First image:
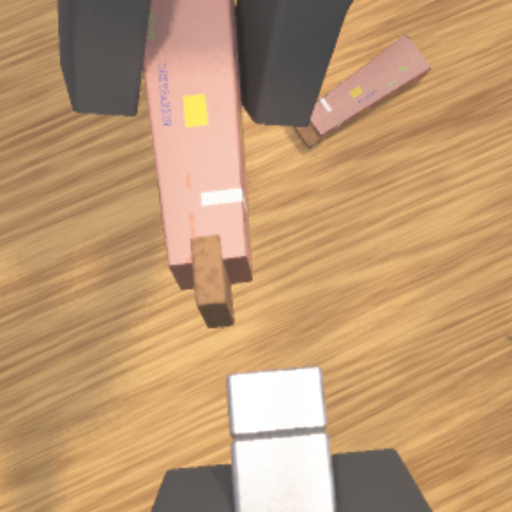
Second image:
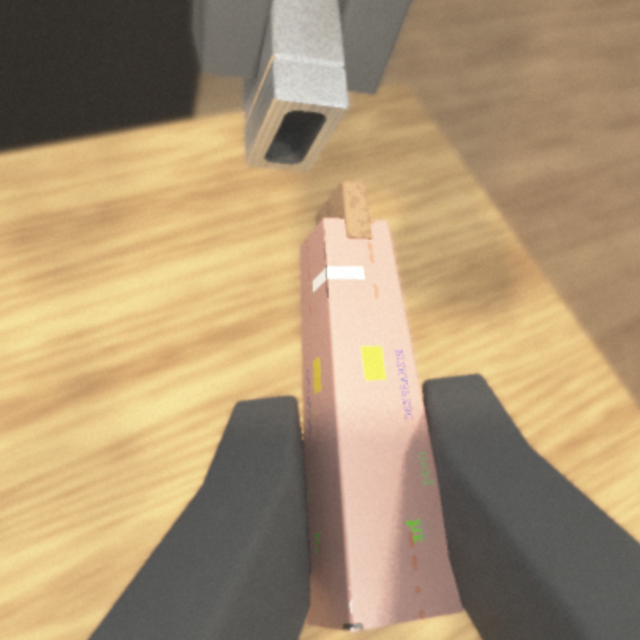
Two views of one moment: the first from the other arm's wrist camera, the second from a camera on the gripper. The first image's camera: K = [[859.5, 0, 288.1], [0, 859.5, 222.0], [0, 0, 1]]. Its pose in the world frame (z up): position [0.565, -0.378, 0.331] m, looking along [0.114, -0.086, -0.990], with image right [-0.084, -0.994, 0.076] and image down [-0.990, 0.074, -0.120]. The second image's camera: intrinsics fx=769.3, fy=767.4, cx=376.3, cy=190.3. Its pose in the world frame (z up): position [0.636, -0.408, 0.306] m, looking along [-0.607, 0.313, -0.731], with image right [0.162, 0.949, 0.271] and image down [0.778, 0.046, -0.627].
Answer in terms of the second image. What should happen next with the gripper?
Move the gripped component 0.0061 m to the left and 0.0030 m nearer to the camera. Then slide it straight in.
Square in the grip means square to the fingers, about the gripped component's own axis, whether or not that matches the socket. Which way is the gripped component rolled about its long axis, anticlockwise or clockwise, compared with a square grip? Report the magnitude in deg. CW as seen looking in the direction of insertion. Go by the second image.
Clockwise, 22 degrees
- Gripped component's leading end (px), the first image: (216, 316)
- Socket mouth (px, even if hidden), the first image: (274, 382)
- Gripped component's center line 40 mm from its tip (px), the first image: (191, 49)
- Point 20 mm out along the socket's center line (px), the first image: (261, 231)
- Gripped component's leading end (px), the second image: (339, 199)
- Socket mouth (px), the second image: (294, 139)
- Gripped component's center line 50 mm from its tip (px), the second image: (376, 564)
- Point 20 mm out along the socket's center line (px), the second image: (301, 261)
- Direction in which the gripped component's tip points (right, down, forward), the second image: [-0.11, -0.91, 0.41]
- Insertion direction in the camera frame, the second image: [-0.09, -0.89, 0.44]
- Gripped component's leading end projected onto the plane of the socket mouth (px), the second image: (334, 146)
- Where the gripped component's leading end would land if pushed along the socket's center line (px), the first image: (221, 388)
